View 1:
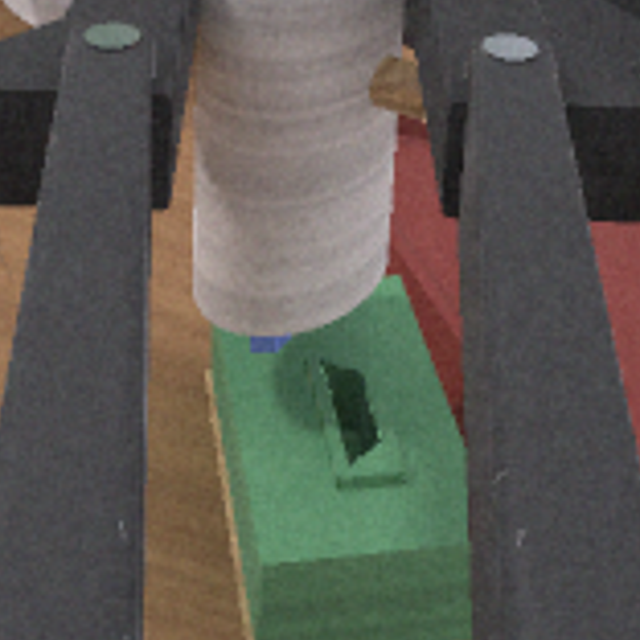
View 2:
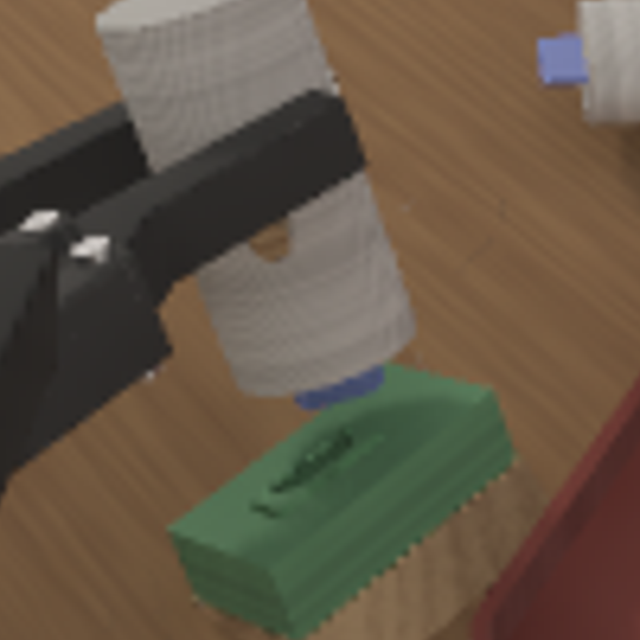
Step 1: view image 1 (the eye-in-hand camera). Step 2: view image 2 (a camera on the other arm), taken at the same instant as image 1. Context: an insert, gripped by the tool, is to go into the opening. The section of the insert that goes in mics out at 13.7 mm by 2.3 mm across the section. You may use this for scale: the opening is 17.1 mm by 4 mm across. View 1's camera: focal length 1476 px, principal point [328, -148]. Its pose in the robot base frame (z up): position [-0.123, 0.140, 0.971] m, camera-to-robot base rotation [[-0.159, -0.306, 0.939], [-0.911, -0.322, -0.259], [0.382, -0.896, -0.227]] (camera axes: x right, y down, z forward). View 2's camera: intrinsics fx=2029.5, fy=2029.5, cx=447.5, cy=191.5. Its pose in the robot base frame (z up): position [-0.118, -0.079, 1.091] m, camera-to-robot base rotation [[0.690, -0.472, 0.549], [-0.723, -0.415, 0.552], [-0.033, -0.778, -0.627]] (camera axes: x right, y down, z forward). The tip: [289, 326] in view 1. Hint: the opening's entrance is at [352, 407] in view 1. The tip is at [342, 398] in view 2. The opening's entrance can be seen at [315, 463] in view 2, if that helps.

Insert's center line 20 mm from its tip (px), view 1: [296, 171]
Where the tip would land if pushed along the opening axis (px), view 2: [348, 412]
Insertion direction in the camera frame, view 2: [0.29, 0.87, 0.40]

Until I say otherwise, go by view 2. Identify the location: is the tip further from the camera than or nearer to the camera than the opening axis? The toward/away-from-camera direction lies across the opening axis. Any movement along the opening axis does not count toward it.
Further

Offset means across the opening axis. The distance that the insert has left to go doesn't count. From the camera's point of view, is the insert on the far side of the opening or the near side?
The far side

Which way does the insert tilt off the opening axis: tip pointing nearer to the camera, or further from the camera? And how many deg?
0°

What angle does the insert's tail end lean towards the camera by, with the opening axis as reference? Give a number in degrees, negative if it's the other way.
0
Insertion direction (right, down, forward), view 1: [-0.04, 0.95, 0.31]
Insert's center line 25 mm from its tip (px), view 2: [288, 251]
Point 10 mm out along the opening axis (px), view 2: [292, 404]

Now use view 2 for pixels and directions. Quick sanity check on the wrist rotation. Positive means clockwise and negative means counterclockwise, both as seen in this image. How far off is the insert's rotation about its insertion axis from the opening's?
39°

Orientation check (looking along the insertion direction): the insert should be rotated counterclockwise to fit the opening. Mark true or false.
True
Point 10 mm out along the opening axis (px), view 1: [357, 328]
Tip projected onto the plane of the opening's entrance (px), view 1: [288, 345]
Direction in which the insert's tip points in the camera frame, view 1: [-0.05, 0.95, 0.31]
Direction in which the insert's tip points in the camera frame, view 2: [0.28, 0.87, 0.40]
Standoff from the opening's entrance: 2.6 mm

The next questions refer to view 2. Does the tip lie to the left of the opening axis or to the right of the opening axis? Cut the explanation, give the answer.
Right

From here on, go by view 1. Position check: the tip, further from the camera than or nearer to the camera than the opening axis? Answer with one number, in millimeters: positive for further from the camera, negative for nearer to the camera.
+10.1

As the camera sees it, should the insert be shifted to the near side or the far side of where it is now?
the near side
